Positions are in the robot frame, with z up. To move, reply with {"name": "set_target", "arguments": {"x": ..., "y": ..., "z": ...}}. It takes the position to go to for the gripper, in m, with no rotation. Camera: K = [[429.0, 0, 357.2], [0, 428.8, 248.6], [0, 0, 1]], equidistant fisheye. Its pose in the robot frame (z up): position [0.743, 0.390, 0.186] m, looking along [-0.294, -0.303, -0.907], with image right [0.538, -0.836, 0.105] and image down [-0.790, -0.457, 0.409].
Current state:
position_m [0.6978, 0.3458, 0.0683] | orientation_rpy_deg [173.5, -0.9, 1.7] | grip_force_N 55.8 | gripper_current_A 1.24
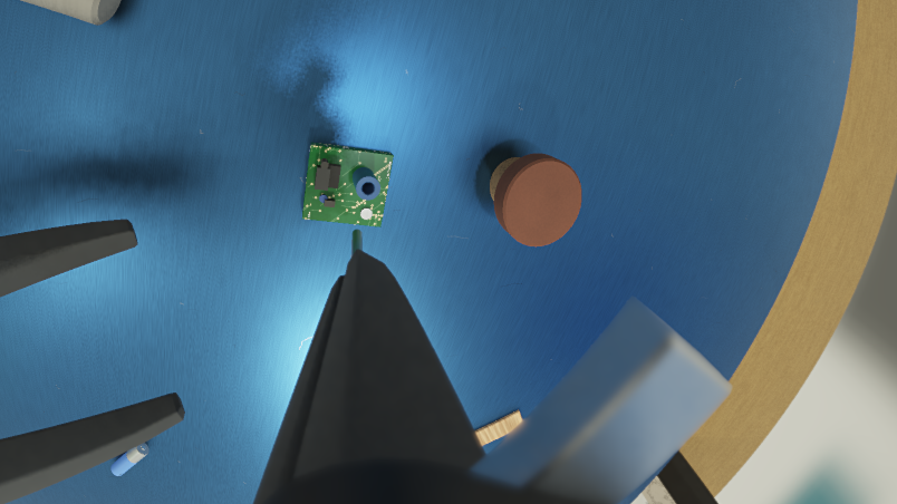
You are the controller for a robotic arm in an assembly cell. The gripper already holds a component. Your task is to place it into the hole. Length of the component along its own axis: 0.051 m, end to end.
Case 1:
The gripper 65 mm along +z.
{"name": "set_target", "arguments": {"x": 0.6978, "y": 0.3458, "z": 0.1333}}
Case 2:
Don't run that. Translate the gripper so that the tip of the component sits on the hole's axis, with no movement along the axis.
{"name": "set_target", "arguments": {"x": 0.7143, "y": 0.3501, "z": 0.0683}}
